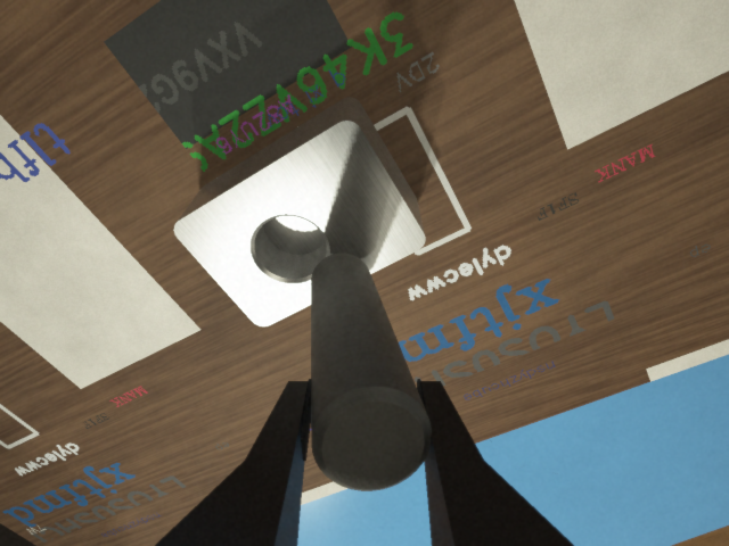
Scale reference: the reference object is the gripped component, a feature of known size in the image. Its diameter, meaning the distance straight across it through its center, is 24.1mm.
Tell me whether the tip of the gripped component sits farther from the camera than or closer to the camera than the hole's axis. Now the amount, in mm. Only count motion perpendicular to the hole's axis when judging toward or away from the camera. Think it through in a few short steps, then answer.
Tip at (341,281), hole at (290,250)
Gap along the axis ≈ 8.1 mm
Pushed straight in, it lands at (341,270)
Its miss has a component of 11.4 px farther from the camera
Scale that way ≈ 2.1 px/mm
Offset = 11.4 / 2.1 = 5.4 mm
Answer: 5.4 mm farther
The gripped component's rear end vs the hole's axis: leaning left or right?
right
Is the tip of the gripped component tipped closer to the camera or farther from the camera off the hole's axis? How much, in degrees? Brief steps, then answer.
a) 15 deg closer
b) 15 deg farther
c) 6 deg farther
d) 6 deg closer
If it were straight, the gripped component would be seen about 33° from end-on
It's seen about 18° from end-on
Its rear end leans 33 - 18 = 15° closer to the camera, so its tip points farther from the camera
Answer: b
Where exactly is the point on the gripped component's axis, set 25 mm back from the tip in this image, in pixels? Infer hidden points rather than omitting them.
(345,302)
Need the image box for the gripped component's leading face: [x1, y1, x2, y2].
[315, 256, 365, 304]
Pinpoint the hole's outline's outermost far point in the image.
(286,280)
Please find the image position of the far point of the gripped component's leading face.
(337,304)
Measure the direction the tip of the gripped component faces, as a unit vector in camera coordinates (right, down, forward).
[-0.10, -0.29, 0.95]
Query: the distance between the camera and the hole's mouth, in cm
20.4 cm
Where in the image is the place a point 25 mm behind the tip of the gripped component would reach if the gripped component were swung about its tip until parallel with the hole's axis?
(338,319)
